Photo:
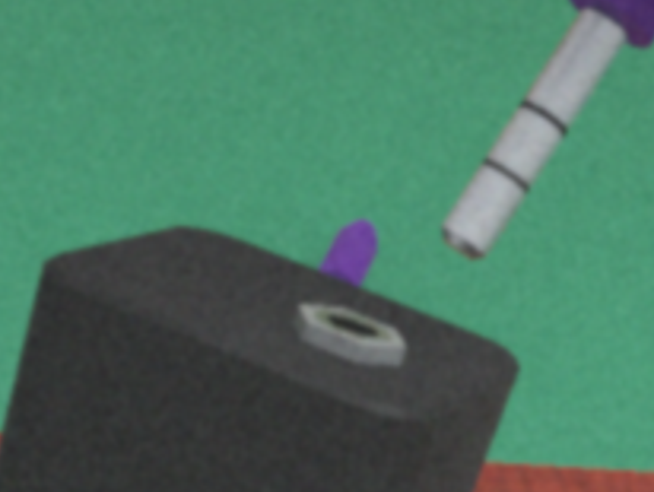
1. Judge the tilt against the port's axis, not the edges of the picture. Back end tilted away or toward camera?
away

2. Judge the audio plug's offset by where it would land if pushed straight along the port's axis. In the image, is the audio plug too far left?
No

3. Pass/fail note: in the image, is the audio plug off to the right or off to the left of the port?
Off to the right

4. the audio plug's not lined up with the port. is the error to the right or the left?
to the right

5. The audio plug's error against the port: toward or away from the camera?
Away

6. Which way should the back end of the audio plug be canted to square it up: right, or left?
It should be canted left.

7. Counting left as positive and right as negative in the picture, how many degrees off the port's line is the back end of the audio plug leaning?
-15°

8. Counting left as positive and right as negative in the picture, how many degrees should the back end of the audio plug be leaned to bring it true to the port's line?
15°
